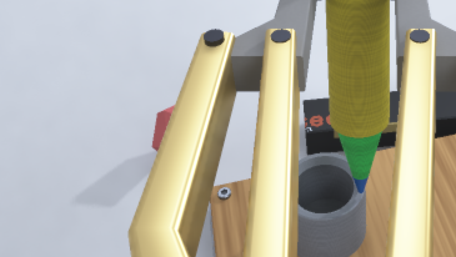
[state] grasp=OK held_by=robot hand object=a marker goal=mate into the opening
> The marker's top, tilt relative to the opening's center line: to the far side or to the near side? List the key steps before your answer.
If it were straight, the marker would be seen about 40° from end-on
It's seen about 48° from end-on
Its top leans 48 - 40 = 8° to the far side, so its leading end points to the near side
Answer: Far side
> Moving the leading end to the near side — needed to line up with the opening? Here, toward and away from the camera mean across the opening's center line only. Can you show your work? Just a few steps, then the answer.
Leading end at (360, 191), opening at (323, 184)
Gap along the axis ≈ 1.9 mm
Pushed straight in, it lands at (361, 195)
Its miss has a component of 13.4 px to the near side
Scale that way ≈ 2.41 px/mm
Offset = 13.4 / 2.41 = 5.6 mm
Answer: No
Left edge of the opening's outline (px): (292, 186)
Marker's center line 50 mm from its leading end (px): (358, 61)
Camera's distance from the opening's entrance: 25.5 cm
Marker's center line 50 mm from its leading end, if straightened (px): (358, 76)
